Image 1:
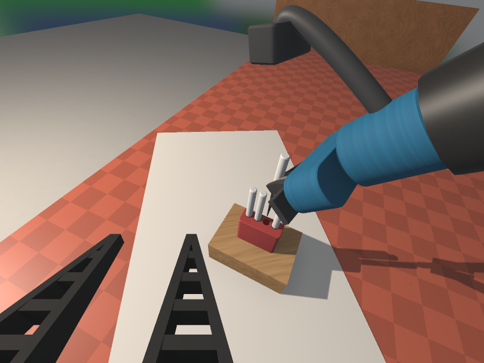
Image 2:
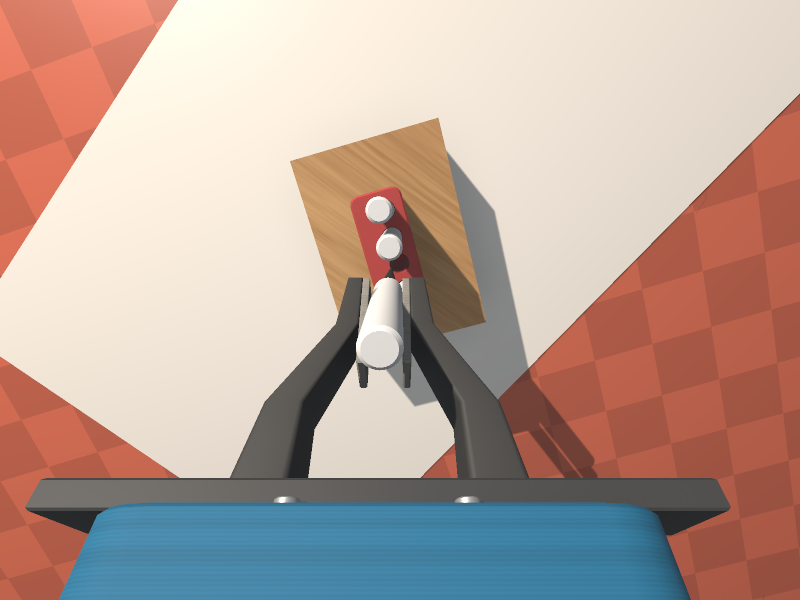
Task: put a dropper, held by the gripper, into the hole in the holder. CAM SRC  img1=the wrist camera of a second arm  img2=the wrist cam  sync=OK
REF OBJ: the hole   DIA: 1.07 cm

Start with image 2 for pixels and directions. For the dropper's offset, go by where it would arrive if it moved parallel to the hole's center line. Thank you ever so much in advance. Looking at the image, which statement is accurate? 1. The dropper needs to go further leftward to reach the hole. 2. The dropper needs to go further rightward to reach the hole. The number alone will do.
2
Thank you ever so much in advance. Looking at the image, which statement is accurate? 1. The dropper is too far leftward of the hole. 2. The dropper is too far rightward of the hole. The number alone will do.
1
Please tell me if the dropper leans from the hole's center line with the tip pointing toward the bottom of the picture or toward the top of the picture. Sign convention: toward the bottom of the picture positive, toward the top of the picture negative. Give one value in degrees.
0
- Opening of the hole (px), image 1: (266, 222)
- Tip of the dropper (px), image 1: (267, 215)
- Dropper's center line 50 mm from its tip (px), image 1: (274, 193)
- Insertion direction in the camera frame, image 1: [-0.08, 0.68, 0.73]
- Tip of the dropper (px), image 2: (391, 269)
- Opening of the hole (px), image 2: (399, 263)
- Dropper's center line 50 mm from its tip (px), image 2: (388, 290)
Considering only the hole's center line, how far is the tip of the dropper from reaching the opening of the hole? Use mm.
Can't tell exactly at this size: roughly 6 to 28 mm. A closer look would settle it.
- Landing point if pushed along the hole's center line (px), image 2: (392, 263)
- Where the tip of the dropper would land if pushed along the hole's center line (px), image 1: (264, 223)
